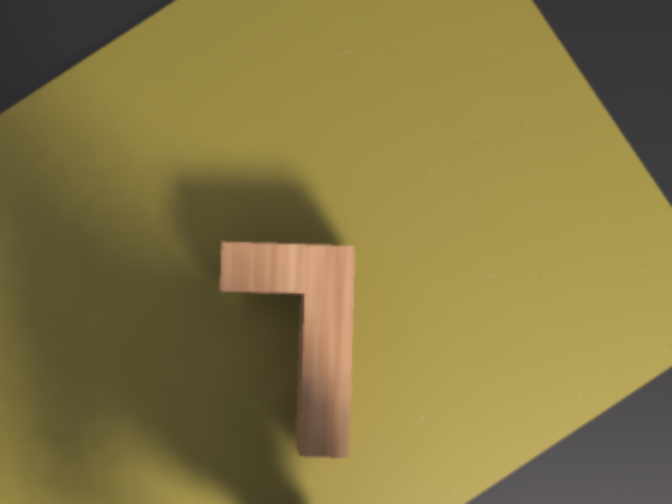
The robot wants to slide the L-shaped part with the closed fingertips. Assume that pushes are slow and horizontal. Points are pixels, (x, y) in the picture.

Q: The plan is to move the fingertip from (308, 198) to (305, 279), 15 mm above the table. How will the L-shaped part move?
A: It slides along with almost no turn.
